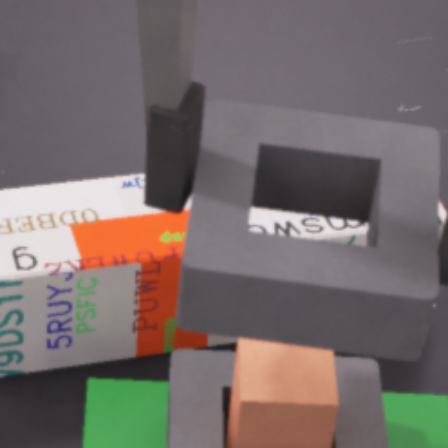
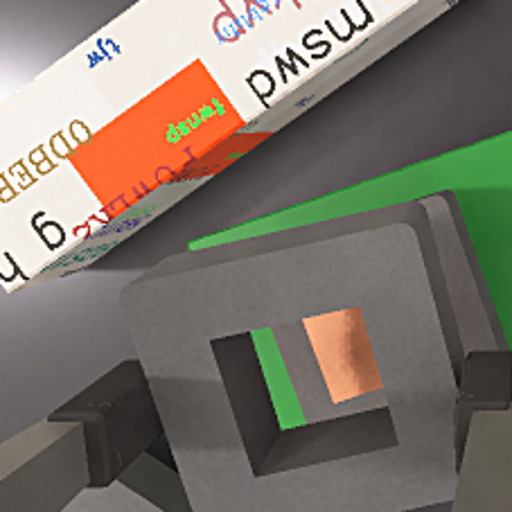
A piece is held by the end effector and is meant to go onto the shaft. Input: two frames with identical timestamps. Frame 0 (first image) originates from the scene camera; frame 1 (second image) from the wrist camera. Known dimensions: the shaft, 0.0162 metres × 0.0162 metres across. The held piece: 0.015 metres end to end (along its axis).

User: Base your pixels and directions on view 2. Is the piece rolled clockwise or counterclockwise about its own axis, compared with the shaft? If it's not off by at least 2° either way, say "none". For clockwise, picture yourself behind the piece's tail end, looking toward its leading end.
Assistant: Clockwise
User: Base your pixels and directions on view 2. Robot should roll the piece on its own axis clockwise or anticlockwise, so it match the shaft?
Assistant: anticlockwise
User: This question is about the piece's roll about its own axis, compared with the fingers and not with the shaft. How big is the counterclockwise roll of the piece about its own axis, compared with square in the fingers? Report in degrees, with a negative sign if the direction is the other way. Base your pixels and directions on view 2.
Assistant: 11
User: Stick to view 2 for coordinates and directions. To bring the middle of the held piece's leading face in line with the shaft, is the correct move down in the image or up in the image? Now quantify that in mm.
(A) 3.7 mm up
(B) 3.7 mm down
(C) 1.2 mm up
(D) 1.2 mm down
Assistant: B
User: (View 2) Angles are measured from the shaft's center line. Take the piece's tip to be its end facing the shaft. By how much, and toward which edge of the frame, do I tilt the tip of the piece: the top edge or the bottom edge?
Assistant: 7° toward the bottom edge
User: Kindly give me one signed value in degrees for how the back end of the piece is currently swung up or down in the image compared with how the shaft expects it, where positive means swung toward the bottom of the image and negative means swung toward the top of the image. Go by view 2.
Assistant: +7°
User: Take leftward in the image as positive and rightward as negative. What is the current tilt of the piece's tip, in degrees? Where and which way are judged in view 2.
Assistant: 3°
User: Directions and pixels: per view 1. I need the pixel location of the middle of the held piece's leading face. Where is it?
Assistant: (305, 257)
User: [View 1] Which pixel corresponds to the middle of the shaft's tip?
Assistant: (287, 368)
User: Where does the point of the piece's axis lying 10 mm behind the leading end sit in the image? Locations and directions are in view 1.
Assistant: (312, 214)
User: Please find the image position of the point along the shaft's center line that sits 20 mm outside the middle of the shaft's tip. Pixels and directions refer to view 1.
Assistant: (300, 278)
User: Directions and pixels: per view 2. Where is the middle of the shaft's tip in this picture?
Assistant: (362, 343)
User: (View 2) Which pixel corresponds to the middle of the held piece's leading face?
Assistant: (328, 353)
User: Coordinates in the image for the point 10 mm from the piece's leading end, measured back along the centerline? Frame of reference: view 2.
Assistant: (313, 380)
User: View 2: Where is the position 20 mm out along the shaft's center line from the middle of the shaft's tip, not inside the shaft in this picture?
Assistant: (333, 376)
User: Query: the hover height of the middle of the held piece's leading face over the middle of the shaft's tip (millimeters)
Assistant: 21.4
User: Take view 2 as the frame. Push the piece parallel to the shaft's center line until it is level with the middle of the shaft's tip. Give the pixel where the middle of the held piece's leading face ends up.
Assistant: (360, 322)
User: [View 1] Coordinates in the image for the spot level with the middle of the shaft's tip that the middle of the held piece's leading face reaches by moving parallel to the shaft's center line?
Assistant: (291, 354)
